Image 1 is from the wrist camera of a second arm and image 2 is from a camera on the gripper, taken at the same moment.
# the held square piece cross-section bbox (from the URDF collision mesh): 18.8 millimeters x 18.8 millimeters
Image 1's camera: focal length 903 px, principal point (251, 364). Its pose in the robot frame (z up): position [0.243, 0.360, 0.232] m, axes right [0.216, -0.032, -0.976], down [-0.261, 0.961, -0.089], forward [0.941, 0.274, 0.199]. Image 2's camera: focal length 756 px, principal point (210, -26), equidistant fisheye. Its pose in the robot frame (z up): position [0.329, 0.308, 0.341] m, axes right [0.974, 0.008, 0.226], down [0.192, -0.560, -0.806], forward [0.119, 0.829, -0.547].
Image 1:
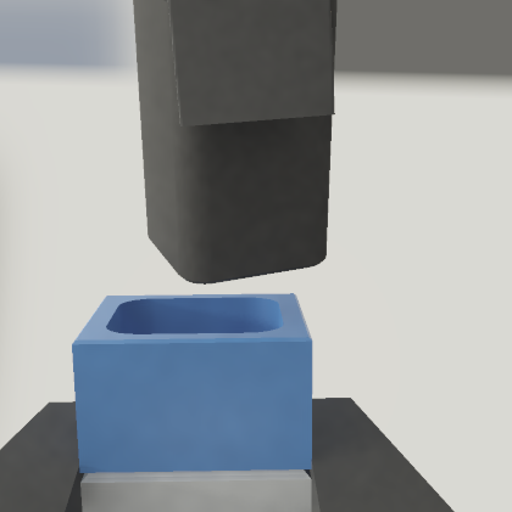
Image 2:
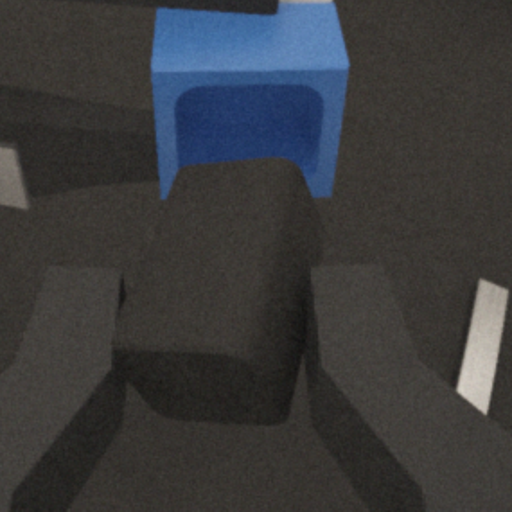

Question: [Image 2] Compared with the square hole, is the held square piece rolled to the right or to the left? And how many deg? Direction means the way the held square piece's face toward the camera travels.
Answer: left, 21 degrees
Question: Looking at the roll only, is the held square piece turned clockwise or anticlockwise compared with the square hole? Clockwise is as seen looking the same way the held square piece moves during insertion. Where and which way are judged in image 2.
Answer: anticlockwise
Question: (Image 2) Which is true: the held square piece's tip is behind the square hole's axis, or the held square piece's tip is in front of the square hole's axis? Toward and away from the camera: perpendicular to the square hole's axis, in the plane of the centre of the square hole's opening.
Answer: behind
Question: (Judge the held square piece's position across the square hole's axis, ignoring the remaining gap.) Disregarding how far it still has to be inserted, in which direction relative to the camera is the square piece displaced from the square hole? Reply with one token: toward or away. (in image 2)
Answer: away
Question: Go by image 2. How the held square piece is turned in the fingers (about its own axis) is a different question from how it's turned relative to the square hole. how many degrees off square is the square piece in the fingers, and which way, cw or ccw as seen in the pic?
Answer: 21° ccw
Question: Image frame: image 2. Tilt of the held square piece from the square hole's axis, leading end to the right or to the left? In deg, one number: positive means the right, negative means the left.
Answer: 14
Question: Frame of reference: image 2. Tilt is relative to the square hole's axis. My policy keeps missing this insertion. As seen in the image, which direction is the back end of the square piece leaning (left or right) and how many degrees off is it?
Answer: Left, 14 degrees
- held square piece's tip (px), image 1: (234, 248)
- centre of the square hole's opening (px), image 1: (197, 314)
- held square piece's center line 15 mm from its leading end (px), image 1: (233, 129)
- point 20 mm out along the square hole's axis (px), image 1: (192, 153)
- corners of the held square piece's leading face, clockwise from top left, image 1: (147, 234), (272, 216), (329, 264), (190, 287)
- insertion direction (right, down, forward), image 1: [0.01, 0.96, 0.27]
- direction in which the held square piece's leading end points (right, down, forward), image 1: [0.00, 0.87, 0.50]
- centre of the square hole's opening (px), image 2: (248, 140)
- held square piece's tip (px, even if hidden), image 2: (252, 204)
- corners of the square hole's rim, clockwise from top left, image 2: (173, 85), (327, 83), (315, 186), (178, 189)
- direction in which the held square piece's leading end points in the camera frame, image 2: [0.25, -0.51, 0.82]
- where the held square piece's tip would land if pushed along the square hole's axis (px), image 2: (250, 163)
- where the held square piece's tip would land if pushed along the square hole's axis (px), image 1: (235, 313)
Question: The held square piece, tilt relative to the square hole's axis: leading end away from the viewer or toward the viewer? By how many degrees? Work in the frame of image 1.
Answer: away, 14 degrees
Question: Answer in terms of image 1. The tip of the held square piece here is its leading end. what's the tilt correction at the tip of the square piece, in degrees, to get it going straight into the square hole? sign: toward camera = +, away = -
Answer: +14°
